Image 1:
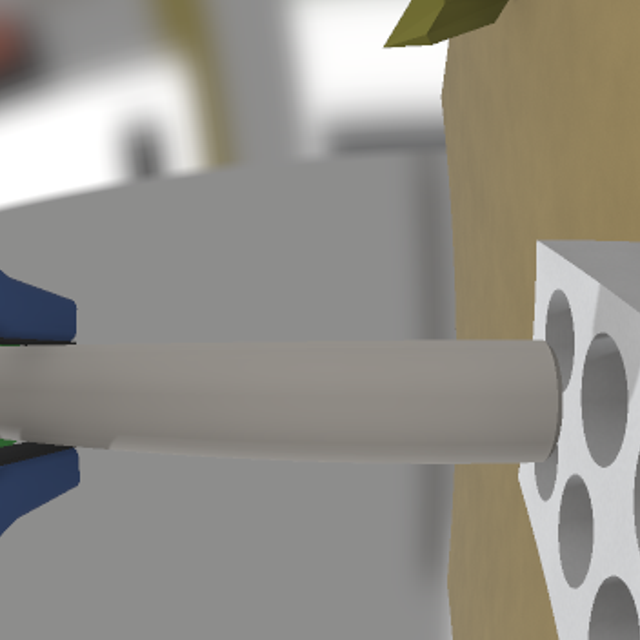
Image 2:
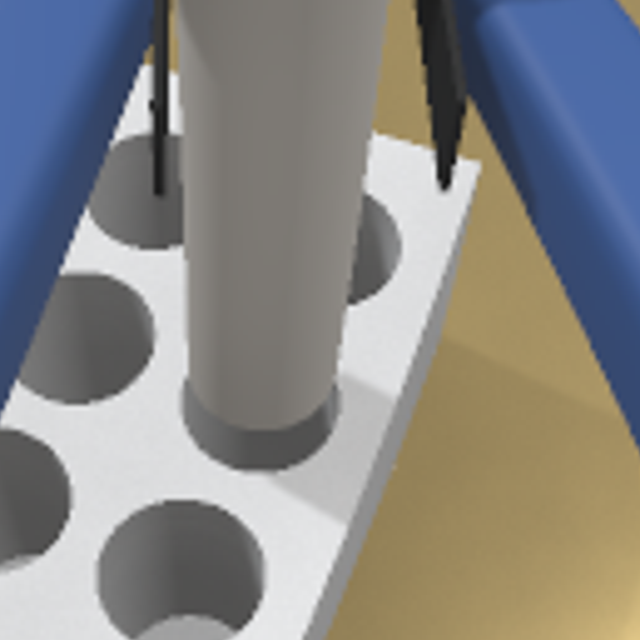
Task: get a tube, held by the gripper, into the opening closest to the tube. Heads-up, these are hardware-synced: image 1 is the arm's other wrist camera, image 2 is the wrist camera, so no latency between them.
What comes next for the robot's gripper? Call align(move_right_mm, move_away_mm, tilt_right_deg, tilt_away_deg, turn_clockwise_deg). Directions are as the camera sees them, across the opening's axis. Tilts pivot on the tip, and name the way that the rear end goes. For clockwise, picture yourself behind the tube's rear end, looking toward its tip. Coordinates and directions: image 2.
align(-0.1, -0.3, -1, 0, 0)
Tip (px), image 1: (547, 401)
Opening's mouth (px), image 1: (602, 400)
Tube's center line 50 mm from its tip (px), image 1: (217, 399)
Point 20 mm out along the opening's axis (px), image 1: (474, 403)
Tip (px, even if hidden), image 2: (262, 367)
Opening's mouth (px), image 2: (260, 401)
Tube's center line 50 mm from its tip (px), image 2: (276, 118)
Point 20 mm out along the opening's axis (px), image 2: (263, 324)
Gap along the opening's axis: 9 mm
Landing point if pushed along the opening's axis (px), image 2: (260, 399)
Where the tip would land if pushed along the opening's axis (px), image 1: (601, 399)
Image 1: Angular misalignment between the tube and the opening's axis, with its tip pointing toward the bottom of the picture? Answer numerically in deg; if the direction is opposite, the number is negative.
1
